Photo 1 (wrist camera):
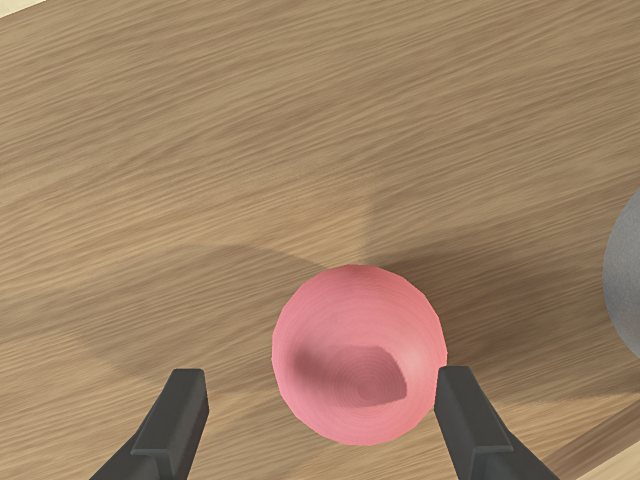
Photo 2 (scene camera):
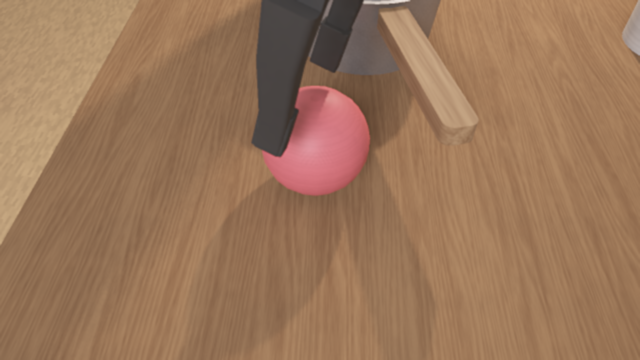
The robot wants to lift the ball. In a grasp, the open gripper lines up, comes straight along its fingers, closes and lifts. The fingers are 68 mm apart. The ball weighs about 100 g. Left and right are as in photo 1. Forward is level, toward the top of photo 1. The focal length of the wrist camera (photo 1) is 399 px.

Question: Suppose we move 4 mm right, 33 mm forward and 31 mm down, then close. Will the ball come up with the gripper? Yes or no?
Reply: No
